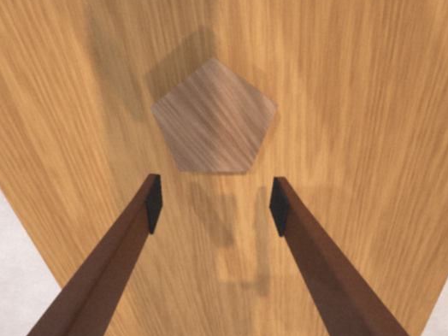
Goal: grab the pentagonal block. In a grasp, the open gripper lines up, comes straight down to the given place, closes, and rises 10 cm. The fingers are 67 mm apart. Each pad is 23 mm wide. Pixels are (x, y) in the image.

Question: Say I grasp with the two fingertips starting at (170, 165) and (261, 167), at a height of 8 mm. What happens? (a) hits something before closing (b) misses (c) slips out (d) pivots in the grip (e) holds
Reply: e
